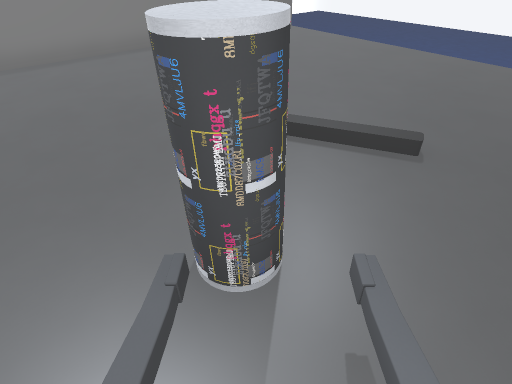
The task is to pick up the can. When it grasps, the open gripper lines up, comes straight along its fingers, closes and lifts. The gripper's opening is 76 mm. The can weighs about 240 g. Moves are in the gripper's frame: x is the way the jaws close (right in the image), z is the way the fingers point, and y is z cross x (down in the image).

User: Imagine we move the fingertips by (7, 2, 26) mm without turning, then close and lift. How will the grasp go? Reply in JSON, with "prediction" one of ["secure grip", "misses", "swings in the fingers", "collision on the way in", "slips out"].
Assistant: {"prediction": "collision on the way in"}

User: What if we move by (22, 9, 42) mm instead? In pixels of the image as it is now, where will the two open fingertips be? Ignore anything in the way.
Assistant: (240, 217) and (371, 217)

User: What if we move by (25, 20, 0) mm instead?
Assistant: (243, 289) and (396, 290)

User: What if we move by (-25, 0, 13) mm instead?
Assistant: (143, 242) and (294, 242)

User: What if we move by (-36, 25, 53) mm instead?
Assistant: (155, 225) and (271, 225)

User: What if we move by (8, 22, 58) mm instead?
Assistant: (223, 217) and (339, 217)

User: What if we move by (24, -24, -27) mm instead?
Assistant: (230, 275) and (447, 277)
